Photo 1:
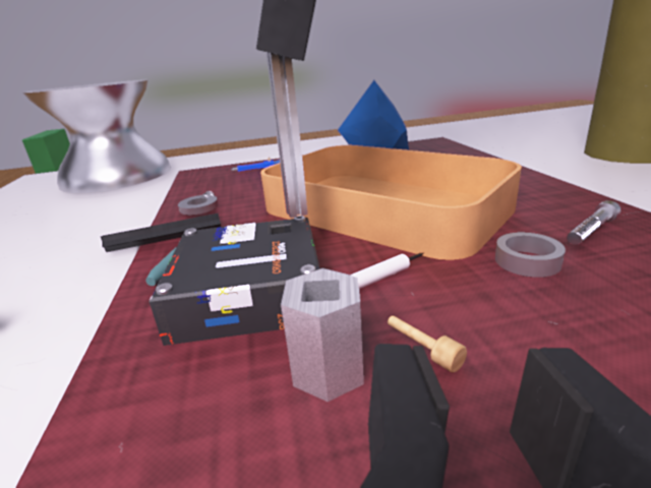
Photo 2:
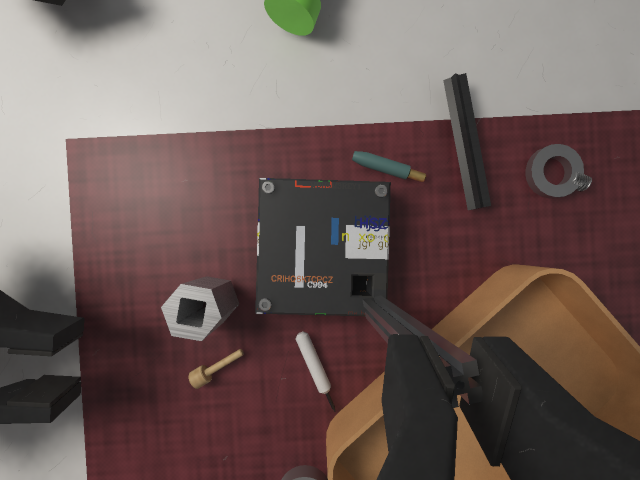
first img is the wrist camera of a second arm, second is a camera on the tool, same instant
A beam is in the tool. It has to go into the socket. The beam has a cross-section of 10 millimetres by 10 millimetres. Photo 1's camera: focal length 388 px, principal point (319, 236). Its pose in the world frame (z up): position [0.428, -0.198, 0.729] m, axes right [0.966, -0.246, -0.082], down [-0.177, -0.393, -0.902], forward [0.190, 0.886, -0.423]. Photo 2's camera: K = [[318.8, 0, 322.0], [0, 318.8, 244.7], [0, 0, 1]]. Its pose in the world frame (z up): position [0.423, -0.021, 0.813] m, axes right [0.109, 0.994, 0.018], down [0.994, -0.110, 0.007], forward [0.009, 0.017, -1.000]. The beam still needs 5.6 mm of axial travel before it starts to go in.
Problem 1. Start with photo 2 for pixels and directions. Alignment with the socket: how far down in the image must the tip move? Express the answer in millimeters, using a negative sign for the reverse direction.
-10.1

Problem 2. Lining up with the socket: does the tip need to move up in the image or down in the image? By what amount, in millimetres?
10.1 mm up

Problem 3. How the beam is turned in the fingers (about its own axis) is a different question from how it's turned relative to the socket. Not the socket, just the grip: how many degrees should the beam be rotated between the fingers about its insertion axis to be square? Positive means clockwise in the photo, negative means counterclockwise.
13°

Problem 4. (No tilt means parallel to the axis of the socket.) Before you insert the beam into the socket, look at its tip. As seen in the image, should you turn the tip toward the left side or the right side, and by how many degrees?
The right side, 3 degrees

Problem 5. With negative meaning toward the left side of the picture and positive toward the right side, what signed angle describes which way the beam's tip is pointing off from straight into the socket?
-3°

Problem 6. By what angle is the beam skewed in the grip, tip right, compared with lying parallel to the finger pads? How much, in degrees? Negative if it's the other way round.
-3

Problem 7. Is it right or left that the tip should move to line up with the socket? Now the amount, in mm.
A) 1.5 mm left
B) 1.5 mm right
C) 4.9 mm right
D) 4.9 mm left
D

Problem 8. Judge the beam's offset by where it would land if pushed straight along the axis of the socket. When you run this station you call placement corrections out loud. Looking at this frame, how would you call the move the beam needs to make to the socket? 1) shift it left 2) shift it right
1

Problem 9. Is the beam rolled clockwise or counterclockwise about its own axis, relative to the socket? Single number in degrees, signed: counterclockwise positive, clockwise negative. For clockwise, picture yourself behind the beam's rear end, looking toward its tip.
13

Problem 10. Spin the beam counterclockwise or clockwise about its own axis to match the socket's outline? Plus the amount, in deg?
13° clockwise
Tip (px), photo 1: (296, 213)
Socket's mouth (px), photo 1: (280, 228)
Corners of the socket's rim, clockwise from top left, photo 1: (271, 226), (290, 223), (290, 231), (271, 233)
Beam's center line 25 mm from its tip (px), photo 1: (291, 170)
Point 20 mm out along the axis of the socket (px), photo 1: (276, 194)
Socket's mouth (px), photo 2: (362, 286)
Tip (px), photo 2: (373, 306)
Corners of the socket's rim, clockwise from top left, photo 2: (352, 275), (372, 276), (372, 296), (352, 295)
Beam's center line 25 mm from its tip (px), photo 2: (386, 318)
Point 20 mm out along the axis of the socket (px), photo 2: (368, 291)
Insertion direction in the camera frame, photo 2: [-0.02, -0.01, 1.00]
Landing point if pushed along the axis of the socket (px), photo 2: (371, 304)
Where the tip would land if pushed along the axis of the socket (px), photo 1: (297, 223)
